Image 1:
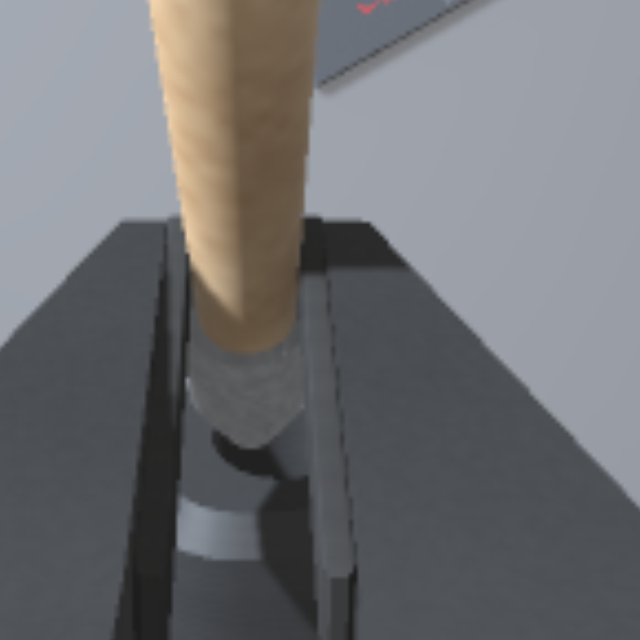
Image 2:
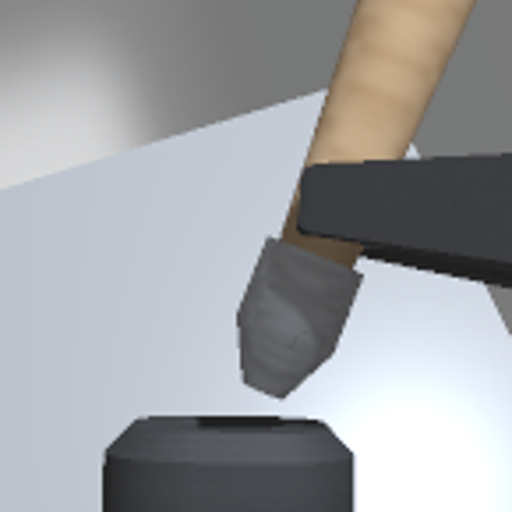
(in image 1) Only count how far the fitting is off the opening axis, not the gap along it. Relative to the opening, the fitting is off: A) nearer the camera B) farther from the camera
A
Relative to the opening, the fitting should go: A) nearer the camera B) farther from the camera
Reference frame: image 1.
B
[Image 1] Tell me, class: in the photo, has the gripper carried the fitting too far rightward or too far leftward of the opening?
It has carried it too far leftward.
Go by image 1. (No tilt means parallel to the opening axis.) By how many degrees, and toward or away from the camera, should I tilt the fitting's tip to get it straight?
22 degrees, toward the camera.
